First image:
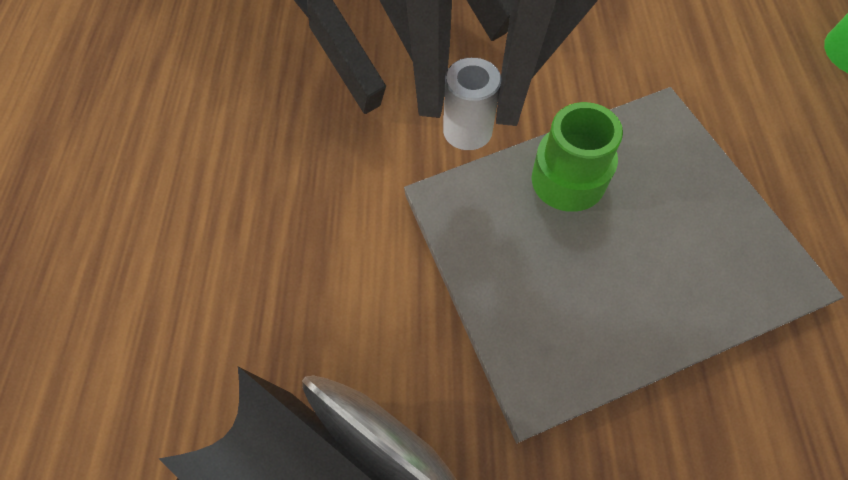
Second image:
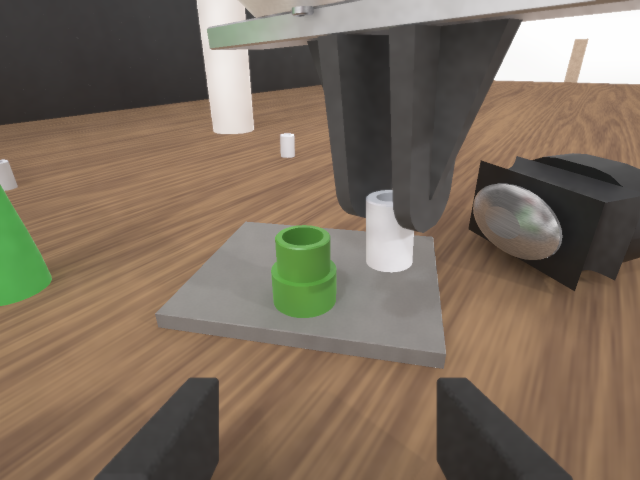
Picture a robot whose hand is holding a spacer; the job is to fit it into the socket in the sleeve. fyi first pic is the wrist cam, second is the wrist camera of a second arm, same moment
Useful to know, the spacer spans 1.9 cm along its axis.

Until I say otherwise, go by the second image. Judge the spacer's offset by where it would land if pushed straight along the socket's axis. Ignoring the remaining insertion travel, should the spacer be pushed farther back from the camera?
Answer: Yes.
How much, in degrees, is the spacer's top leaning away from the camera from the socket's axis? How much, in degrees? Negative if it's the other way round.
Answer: 1
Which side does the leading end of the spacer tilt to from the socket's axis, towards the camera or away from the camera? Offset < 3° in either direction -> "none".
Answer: none
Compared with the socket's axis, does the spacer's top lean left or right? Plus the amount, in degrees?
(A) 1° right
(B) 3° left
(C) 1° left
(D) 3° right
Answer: B
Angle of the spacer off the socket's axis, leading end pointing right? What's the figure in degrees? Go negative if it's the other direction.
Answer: 3
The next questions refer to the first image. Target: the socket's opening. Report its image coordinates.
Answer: [587, 128]
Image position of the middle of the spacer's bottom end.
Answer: [467, 129]
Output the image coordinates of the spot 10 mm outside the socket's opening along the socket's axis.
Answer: [597, 101]
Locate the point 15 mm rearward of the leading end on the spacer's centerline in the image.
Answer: [472, 88]
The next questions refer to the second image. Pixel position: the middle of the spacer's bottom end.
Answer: [388, 260]
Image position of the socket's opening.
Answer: [302, 235]
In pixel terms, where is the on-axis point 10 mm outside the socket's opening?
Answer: [301, 206]
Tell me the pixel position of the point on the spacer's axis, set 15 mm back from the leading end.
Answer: [390, 209]
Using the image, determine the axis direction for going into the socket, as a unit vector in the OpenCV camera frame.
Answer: [0.01, 0.90, 0.44]
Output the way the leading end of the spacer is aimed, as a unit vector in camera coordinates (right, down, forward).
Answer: [0.05, 0.91, 0.42]
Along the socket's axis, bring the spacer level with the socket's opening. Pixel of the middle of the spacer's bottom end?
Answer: [388, 262]
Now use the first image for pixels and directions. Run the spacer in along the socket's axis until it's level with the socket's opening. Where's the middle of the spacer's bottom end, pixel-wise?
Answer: [467, 131]
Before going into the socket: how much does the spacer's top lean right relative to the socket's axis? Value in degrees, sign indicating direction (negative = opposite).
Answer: 3
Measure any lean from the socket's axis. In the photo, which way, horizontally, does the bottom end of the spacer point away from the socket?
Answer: Left
